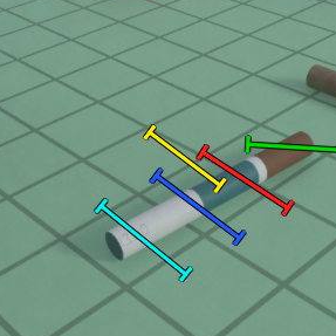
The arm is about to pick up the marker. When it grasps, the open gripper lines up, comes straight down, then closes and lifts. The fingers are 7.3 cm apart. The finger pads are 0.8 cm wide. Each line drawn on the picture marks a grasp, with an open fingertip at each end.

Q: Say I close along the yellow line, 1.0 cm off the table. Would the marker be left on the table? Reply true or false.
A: true
